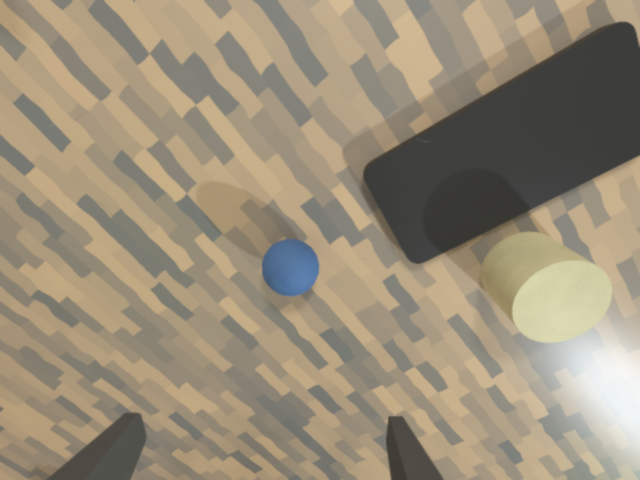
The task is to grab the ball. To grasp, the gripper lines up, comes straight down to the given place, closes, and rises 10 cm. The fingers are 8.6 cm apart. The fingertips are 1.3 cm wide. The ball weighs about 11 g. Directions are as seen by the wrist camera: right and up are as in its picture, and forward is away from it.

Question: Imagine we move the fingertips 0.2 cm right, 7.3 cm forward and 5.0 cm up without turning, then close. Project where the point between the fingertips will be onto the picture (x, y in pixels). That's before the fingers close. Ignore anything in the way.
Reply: [289, 267]

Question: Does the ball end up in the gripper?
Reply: Yes

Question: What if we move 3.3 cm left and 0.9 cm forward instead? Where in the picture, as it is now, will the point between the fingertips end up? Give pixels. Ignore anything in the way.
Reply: [180, 413]

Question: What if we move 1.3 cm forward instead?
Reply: [270, 408]
